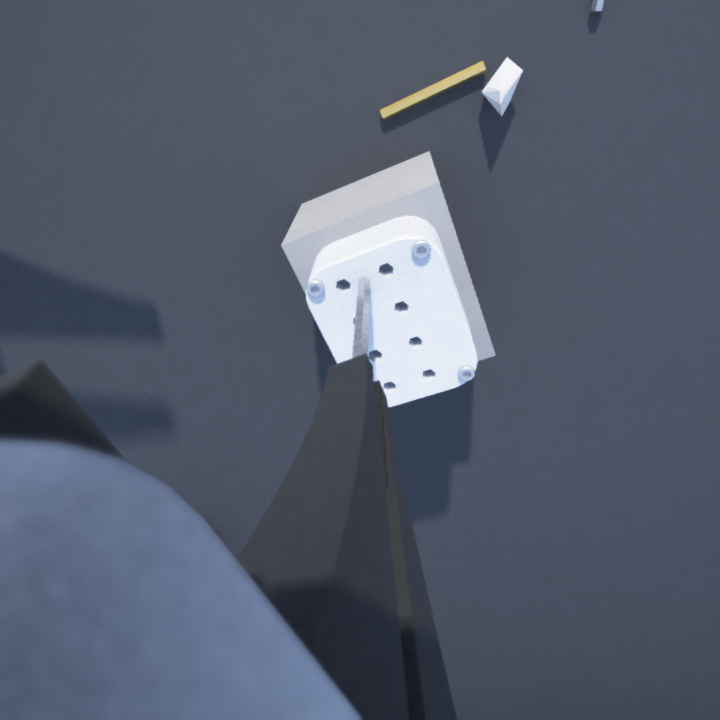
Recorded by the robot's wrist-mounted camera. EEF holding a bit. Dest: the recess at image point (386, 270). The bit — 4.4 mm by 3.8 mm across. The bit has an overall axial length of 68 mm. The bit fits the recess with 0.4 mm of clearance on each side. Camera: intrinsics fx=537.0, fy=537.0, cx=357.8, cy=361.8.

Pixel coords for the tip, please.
[364, 282]

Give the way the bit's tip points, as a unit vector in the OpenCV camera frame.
[0.03, -0.52, 0.85]

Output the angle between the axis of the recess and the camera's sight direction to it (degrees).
22

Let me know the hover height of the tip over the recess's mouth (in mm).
1

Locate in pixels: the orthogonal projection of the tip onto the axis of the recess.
[386, 272]

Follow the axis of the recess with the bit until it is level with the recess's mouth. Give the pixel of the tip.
[364, 280]

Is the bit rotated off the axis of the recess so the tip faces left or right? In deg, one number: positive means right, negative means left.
-1

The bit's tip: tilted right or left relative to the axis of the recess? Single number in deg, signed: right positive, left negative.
-1

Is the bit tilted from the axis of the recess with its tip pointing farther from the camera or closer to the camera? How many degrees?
0°

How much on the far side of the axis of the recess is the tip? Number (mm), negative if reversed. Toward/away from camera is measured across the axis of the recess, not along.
+4

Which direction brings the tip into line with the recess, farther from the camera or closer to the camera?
Closer

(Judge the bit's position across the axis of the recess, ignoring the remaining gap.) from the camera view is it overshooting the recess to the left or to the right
to the left

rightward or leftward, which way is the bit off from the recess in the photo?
leftward
